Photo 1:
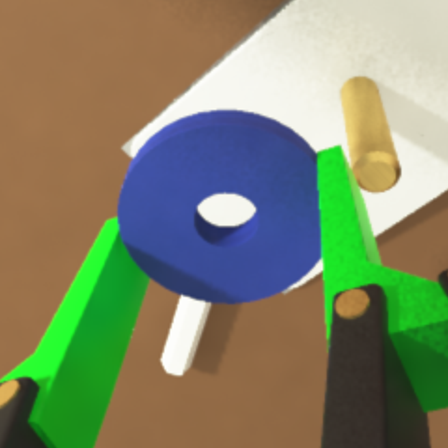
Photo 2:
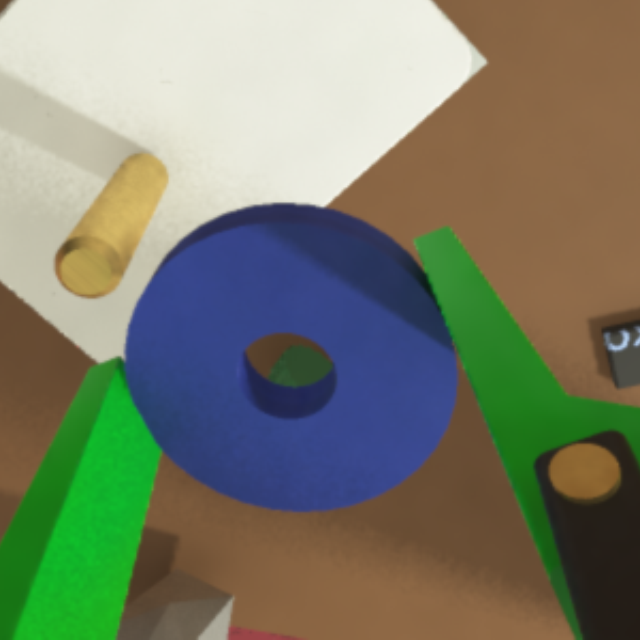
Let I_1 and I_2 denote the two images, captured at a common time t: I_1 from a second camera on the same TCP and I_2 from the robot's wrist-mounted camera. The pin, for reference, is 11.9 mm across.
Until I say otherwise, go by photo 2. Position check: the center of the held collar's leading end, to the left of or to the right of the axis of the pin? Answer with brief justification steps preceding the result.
Leading end at (291,346), pin at (85,272)
Gap along the axis ≈ 17.2 mm
Pushed straight on, it lands at (291,287)
Its miss has a component of 201.3 px to the right
Scale that way ≈ 5.92 px/mm
Offset = 201.3 / 5.92 = 34.0 mm
Final answer: right
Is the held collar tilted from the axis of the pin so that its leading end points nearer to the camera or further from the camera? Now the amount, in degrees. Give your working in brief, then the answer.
Leading end at (291,346)
10 mm back along its center line: (284,391)
If it were straight, that would be at (291,391)
The difference has a component of 2.0 px further from the camera
At about 6.62 px/mm, that's 2.0 / 6.62 = 0.3 mm
Its rear end leans asin(0.3 / 10) = 2° that way, so its leading end points nearer to the camera
Final answer: nearer, 2 degrees
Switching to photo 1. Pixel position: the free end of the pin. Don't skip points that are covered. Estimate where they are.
(377,176)
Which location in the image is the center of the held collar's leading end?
(227,200)
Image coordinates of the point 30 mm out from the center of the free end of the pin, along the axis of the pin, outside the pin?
(395,261)
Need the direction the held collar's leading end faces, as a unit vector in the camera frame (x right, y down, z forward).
[0.00, -0.40, 0.92]
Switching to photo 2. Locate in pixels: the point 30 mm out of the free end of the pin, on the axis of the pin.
(17,385)
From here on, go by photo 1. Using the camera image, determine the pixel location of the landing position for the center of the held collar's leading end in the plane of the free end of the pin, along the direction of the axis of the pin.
(234,159)
